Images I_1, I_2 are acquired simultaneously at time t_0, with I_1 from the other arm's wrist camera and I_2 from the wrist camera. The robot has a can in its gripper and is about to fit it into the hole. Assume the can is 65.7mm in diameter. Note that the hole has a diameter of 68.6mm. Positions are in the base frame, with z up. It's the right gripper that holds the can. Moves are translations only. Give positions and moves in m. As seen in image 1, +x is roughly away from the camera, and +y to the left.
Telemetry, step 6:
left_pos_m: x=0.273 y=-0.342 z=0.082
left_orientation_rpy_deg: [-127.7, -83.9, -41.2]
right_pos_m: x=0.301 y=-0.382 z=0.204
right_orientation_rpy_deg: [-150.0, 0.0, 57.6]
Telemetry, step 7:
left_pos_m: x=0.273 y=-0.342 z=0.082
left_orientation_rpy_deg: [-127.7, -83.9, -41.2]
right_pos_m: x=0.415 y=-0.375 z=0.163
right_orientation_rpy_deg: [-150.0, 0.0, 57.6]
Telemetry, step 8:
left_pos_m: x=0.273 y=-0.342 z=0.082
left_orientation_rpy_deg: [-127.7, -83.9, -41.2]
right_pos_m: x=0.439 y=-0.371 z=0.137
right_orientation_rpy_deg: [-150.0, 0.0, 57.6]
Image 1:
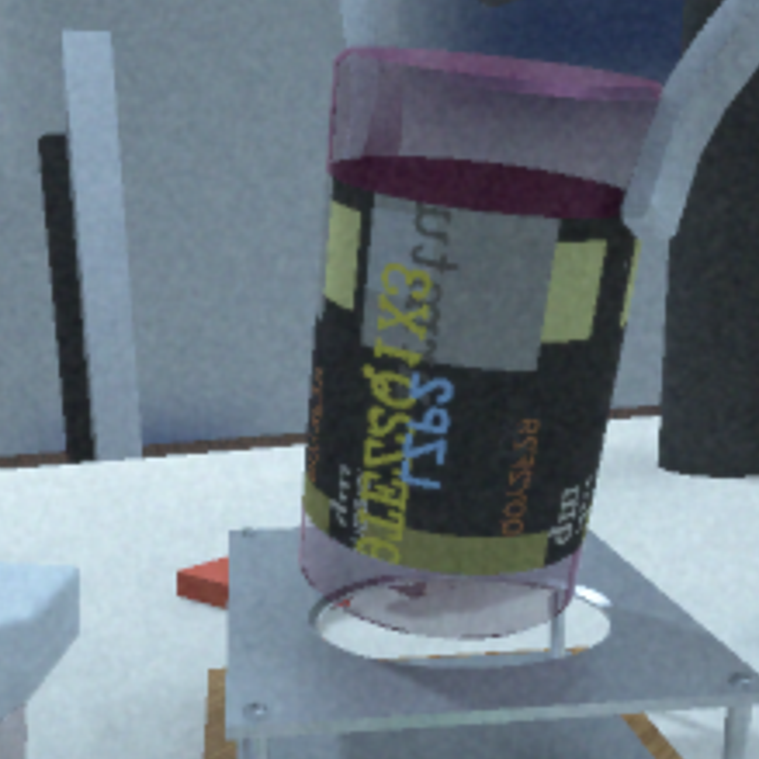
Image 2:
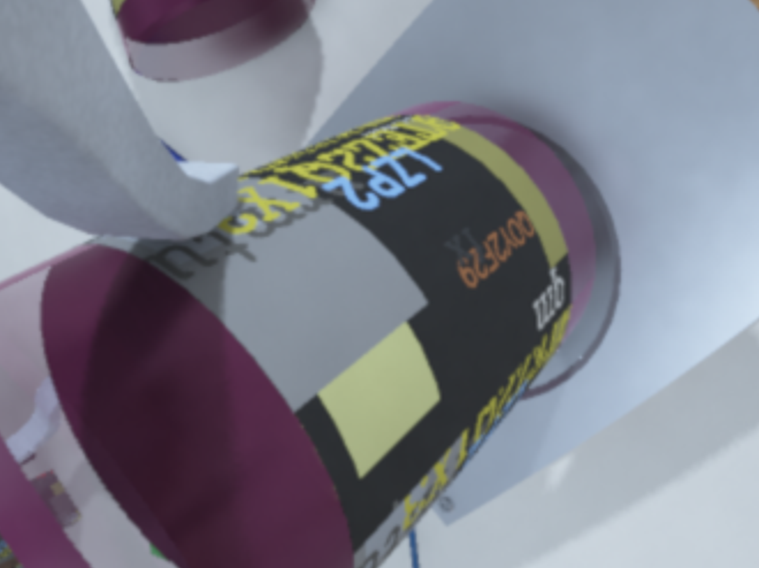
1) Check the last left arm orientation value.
[-127.7, -83.9, -41.2]
